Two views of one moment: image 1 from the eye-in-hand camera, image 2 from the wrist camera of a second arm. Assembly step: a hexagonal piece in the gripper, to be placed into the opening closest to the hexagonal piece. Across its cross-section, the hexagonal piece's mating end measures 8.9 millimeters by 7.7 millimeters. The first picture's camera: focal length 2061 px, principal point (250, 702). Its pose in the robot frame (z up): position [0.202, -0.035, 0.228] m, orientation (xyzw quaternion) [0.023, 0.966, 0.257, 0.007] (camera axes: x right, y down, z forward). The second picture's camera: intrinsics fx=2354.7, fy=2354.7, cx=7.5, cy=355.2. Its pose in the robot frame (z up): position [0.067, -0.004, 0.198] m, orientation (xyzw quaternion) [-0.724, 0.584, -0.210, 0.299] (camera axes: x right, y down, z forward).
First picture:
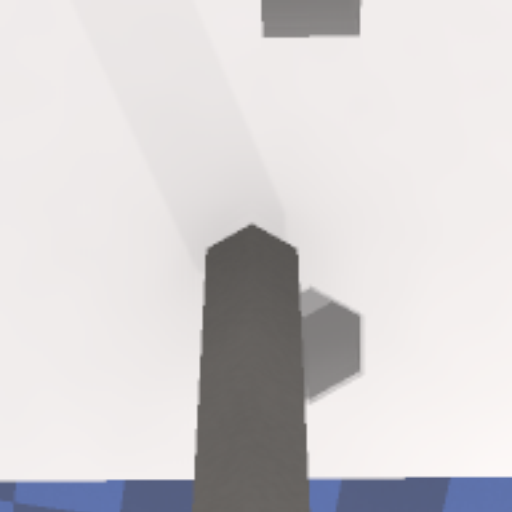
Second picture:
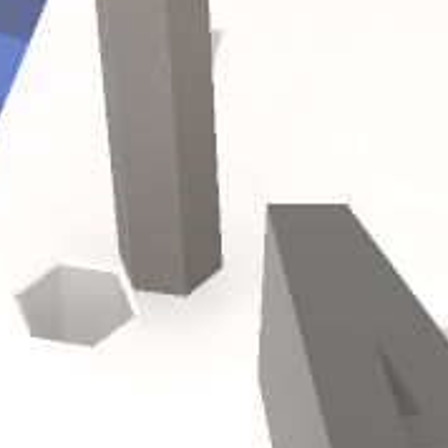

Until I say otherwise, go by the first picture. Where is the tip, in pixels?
(252, 273)

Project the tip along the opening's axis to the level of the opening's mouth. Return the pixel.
(252, 268)

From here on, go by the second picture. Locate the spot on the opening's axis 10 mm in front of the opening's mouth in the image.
(72, 215)

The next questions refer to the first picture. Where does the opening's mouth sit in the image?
(309, 345)

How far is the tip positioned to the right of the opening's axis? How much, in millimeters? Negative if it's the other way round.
-5

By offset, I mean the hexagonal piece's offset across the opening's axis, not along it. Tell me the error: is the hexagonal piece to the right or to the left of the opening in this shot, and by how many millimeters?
To the left, 5 millimeters

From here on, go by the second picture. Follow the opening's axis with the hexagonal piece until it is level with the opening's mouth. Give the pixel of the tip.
(170, 273)

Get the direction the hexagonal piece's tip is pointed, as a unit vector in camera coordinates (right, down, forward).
[0.10, 0.69, 0.72]

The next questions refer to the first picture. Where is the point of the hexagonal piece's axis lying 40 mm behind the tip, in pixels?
(251, 494)

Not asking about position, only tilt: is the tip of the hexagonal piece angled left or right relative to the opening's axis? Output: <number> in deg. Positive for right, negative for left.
0

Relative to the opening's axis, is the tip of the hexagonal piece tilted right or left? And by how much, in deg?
0°

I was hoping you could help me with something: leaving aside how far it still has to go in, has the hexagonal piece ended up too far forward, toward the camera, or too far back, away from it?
forward

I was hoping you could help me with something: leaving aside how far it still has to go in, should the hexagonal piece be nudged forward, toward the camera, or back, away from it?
back

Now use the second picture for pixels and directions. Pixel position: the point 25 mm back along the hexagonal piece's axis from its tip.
(153, 25)

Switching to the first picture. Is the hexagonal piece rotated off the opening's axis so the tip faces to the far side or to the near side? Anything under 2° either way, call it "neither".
Near side

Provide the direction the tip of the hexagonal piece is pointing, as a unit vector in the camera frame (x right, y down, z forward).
[0.00, -0.55, 0.84]

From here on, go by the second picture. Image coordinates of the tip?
(170, 261)

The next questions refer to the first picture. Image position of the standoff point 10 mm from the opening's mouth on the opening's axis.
(312, 388)

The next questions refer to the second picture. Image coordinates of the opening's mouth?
(75, 301)

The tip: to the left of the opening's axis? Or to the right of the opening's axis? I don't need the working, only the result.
Right

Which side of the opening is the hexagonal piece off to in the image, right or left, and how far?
Right, 8 mm
